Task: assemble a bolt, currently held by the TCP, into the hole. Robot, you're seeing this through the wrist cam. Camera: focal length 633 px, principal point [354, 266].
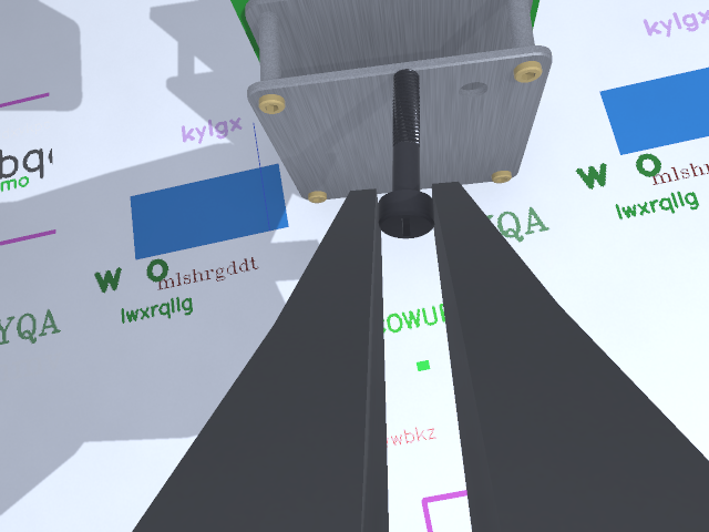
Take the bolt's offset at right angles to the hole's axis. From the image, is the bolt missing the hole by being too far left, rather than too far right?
Yes

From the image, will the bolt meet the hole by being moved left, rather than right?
No

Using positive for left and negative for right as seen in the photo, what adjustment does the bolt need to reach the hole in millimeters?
-14.8 mm

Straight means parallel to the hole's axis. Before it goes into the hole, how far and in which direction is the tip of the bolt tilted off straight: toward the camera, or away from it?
9° away from the camera

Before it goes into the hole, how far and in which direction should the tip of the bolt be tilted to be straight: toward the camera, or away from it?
9° toward the camera

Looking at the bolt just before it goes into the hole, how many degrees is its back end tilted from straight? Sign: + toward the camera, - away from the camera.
+9°

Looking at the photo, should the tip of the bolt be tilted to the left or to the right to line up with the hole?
To the left.

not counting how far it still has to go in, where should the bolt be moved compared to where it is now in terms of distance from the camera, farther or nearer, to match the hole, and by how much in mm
farther, 11.4 mm

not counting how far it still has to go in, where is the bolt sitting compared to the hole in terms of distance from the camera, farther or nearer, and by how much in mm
nearer, 11.4 mm

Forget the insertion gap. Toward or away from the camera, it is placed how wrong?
Too much toward the camera
